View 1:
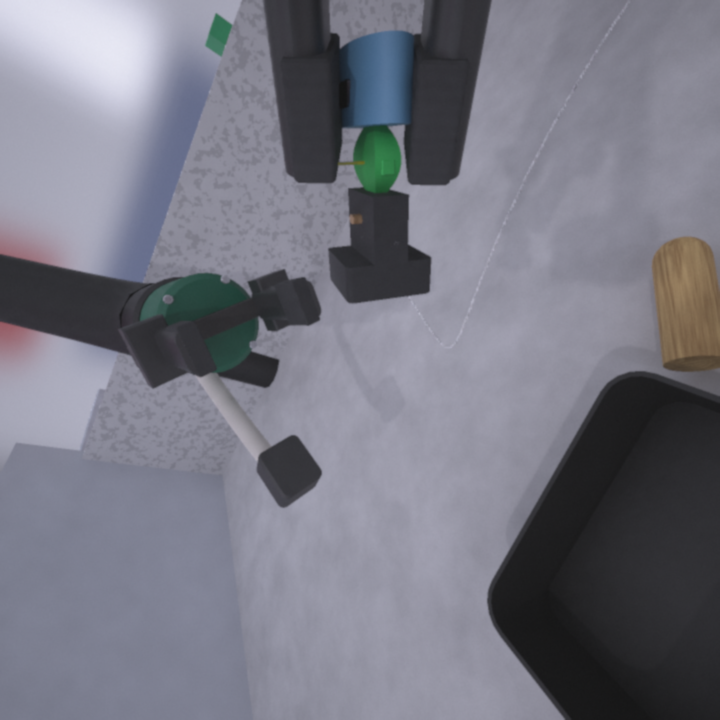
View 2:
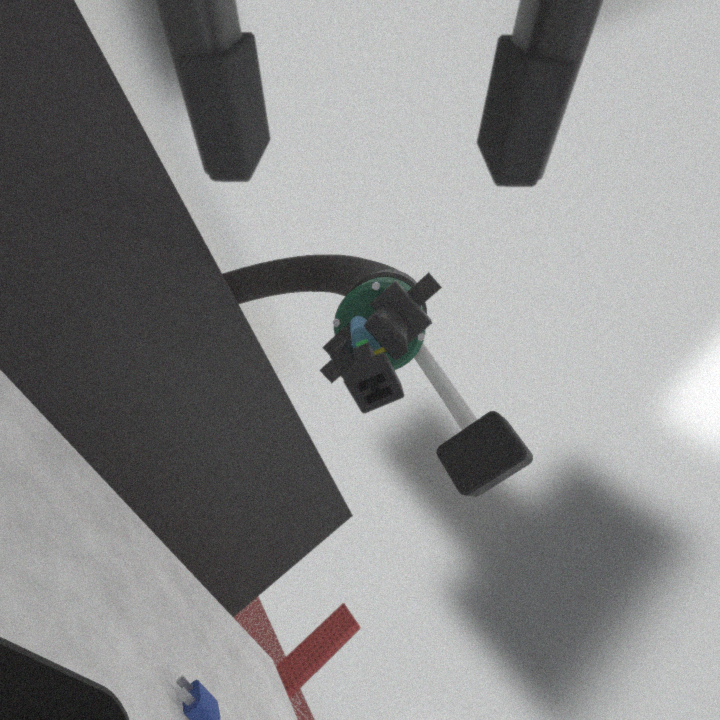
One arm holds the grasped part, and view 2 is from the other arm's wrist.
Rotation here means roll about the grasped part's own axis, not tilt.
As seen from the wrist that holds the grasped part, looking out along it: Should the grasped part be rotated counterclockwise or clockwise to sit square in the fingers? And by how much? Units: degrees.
Clockwise, 18°

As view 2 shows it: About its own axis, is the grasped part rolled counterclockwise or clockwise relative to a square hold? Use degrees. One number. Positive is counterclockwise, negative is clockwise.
-18

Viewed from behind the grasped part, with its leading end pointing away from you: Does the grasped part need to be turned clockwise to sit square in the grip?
Yes

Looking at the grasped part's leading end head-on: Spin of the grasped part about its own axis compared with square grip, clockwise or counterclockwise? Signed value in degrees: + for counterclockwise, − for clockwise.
-18
